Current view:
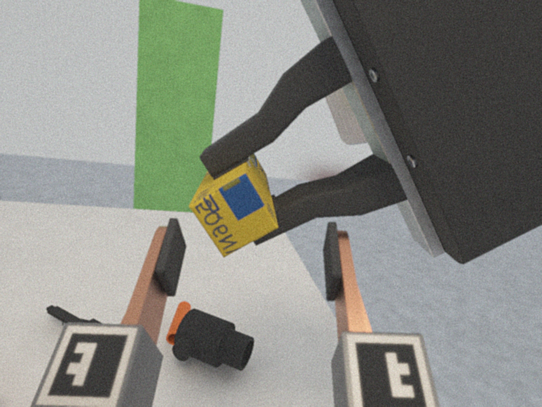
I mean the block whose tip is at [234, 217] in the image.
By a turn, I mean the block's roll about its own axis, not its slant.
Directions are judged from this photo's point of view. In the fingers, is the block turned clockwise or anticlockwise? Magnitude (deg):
0°
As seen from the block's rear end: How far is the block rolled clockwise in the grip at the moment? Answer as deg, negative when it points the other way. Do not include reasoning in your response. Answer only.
0
